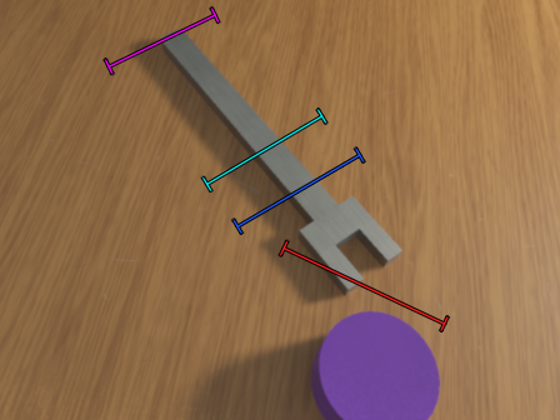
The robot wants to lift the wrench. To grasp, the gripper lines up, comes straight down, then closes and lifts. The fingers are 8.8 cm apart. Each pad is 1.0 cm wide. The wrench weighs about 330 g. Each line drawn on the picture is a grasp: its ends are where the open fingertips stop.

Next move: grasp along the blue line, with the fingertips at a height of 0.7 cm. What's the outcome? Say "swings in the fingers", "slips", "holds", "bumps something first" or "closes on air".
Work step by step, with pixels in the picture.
Open fingertips: [237, 226] and [359, 155]
Way in: clear.
The fingers overlap it by 0.3 cm from their tips.
Width at the pads: 1.6 cm
Once gripped, the pads press on it head-on.
Weight: about 330 g
Center of mass: [267, 150], 3.4 cm horizontally from the middle of where it's gripped
The pads can hold that.
Answer: holds
